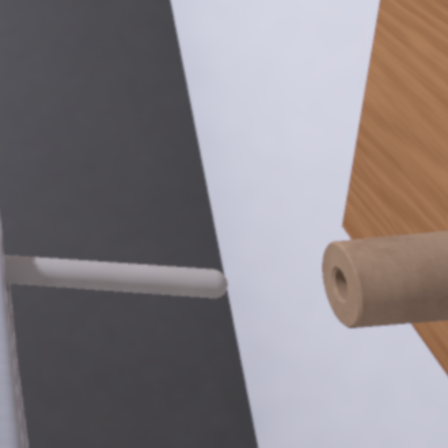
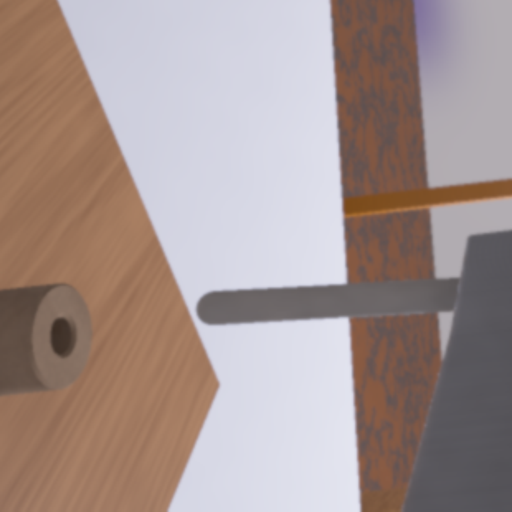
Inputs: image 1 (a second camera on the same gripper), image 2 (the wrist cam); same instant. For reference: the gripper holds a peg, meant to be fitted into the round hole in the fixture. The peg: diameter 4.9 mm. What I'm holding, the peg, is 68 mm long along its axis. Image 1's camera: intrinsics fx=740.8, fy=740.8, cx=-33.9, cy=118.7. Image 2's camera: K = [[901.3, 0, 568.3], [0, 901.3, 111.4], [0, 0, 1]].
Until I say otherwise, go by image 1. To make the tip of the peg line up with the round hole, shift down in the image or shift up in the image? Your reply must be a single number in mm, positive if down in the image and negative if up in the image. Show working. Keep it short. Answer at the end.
Leading end at (227, 284), round hole at (339, 284)
Gap along the axis ≈ 18.4 mm
Pushed straight in, it lands at (333, 275)
Its miss has a component of 9.9 px up in the image
Scale that way ≈ 5.97 px/mm
Offset = 9.9 / 5.97 = 1.7 mm
Answer: +1.7

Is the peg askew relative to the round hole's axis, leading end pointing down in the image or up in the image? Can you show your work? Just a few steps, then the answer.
Leading end at (227, 284)
30 mm back along its center line: (57, 272)
If it were straight, that would be at (57, 299)
The difference has a component of 26.7 px up in the image
At about 5.72 px/mm, that's 26.7 / 5.72 = 4.7 mm
Its rear end leans asin(4.7 / 30) = 9° that way, so its leading end points down in the image
Answer: down

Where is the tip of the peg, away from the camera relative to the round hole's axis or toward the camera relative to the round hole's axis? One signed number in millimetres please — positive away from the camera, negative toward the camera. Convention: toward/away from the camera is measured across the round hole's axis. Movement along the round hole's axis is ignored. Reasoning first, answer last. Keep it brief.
Image 1: leading end at (227, 284), round hole at (339, 284)
Image 2: leading end at (196, 309), round hole at (63, 335)
Let g be the gap along the axis, d the offset away from image 1's camera, and s the offset downward in image 1
s ≈ -1.7 mm
In image 1 it looks 17.8 mm out along the axis: 0.93 g + 0.37 d = 17.8
In image 2 it looks -1.6 mm across the axis (down is positive): -0.99 d - 0.11 s = -1.6
Solving: g = 18.4 mm, d = 1.8 mm
Answer: +1.8

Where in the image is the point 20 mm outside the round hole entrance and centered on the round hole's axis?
(222, 294)

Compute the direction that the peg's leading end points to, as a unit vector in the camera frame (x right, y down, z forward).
[1.00, 0.06, -0.06]

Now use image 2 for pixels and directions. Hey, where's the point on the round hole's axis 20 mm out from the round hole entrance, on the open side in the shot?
(202, 320)

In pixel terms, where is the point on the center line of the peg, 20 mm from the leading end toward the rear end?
(339, 301)

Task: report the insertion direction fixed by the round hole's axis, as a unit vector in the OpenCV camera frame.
[-0.99, 0.12, 0.03]

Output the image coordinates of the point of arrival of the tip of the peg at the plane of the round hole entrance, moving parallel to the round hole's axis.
(71, 323)

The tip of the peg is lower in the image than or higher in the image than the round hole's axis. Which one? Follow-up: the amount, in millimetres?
1.6 mm higher

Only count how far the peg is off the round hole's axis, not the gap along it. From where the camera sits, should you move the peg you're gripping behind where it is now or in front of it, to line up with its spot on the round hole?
In front
